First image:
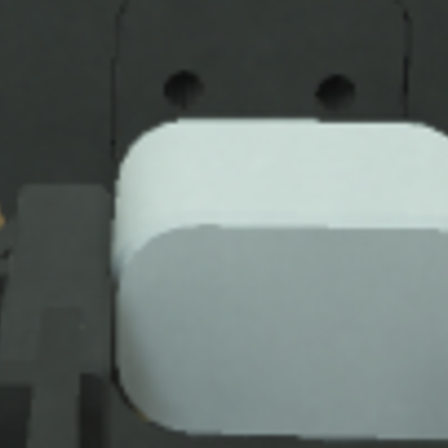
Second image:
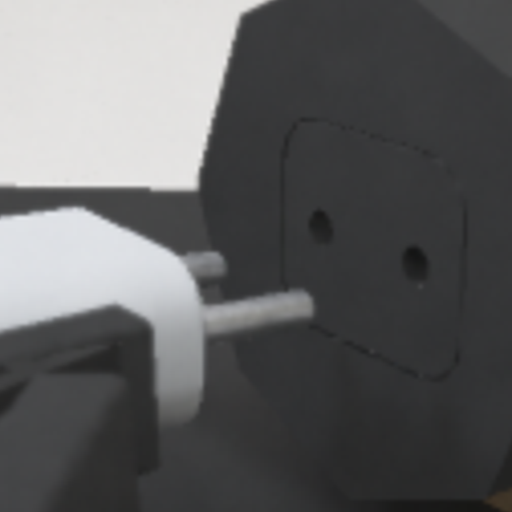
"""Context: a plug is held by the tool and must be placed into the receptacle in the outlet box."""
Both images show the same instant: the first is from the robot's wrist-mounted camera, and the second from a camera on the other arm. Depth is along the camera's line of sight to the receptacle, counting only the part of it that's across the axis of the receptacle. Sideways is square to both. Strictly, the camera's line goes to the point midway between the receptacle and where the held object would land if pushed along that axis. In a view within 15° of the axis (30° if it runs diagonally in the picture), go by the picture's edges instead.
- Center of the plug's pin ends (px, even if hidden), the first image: (276, 153)
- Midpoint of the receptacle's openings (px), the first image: (259, 91)
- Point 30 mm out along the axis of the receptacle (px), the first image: (293, 180)
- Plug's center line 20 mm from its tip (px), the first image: (295, 221)
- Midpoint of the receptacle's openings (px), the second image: (366, 246)
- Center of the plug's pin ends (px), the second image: (260, 286)
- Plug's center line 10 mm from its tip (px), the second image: (190, 299)
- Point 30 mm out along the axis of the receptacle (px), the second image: (167, 290)
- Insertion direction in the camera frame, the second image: [0.71, -0.14, 0.69]
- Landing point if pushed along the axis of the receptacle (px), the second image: (366, 262)
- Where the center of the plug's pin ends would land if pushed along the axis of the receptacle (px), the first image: (259, 107)
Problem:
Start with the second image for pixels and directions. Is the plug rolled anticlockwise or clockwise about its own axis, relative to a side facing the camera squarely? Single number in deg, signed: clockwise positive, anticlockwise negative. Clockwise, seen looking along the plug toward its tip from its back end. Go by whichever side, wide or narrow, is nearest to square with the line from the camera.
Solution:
21
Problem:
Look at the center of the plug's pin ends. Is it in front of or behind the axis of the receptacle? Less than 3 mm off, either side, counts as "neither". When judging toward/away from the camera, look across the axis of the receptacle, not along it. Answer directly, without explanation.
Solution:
neither
